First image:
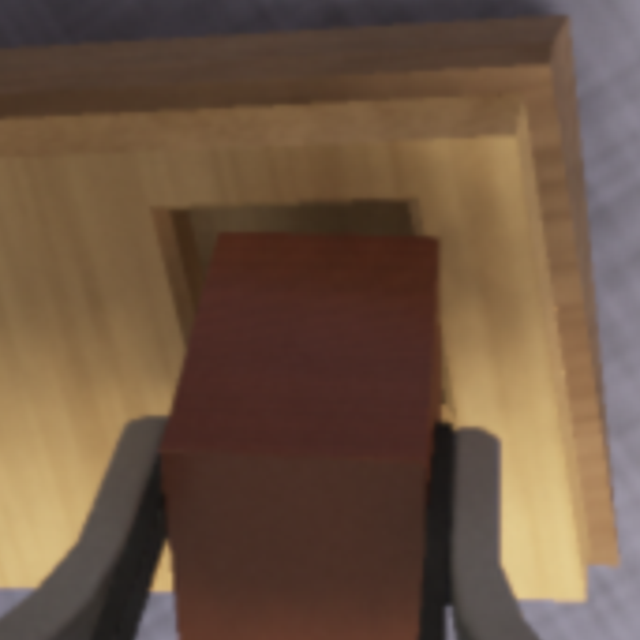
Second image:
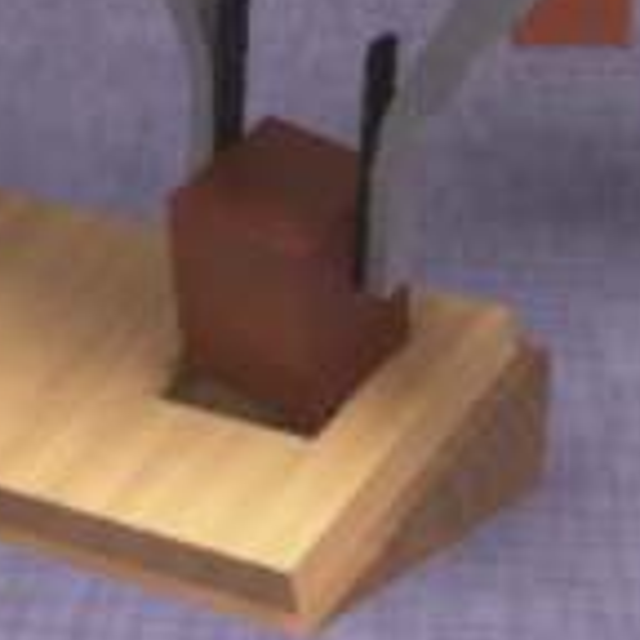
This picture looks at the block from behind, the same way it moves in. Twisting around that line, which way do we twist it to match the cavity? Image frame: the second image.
Counterclockwise.
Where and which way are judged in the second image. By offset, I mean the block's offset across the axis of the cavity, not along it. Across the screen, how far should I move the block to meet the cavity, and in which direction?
2.4 mm to the left
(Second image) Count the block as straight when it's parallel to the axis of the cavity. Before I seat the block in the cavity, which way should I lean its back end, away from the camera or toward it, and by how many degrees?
Away from the camera, by 3.5 degrees.
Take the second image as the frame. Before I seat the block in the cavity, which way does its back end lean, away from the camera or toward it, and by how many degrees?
Toward the camera, by 3.5 degrees.
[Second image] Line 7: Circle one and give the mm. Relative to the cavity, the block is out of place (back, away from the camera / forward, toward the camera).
Forward, toward the camera, 1.8 mm
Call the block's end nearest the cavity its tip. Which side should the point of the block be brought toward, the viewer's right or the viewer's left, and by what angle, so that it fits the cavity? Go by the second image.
The viewer's right, 4.4°
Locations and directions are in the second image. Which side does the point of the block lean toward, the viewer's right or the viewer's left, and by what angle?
The viewer's left, 4.4°
